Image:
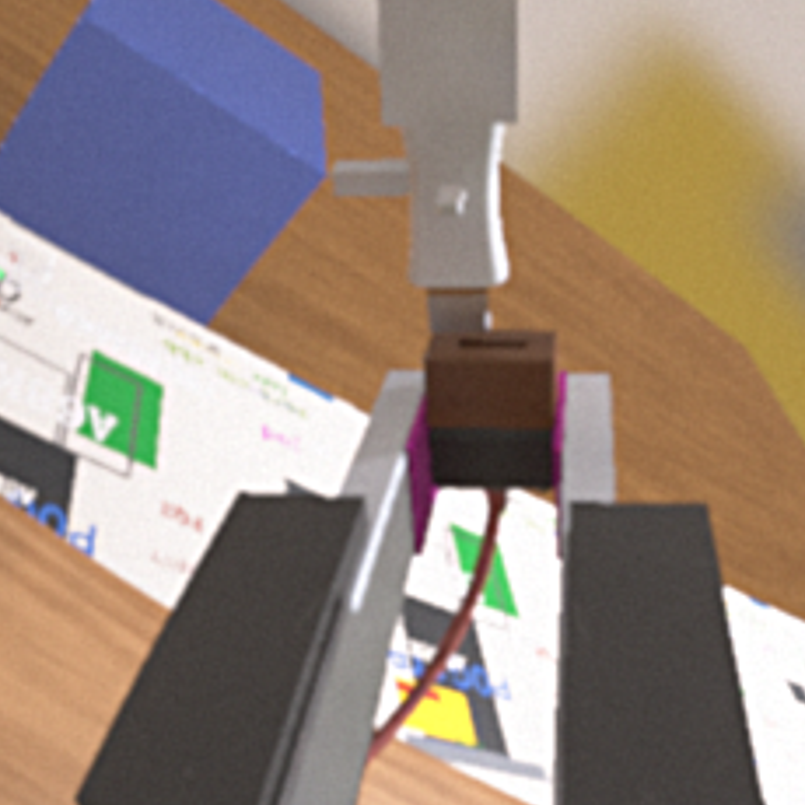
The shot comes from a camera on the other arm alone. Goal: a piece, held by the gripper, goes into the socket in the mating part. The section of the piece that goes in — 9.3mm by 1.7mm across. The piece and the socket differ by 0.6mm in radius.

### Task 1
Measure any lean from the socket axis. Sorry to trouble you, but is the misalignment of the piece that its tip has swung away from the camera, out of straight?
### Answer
Yes
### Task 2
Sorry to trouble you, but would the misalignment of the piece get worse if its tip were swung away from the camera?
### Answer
Yes
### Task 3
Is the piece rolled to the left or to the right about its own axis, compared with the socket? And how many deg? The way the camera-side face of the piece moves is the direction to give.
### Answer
Unclear from this view: somewhere between 15° left and 12° right. A closer look or another angle would help.
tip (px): (459, 330)
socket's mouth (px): (492, 343)
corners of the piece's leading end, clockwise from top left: (431, 327), (487, 326), (487, 332), (430, 333)
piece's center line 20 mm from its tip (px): (454, 212)
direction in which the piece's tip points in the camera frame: [-0.05, 0.84, 0.54]
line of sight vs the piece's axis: 58°
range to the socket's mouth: 15.0 cm
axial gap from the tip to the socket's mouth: 2 mm
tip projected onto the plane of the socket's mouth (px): (459, 340)
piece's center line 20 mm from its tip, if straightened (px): (455, 204)
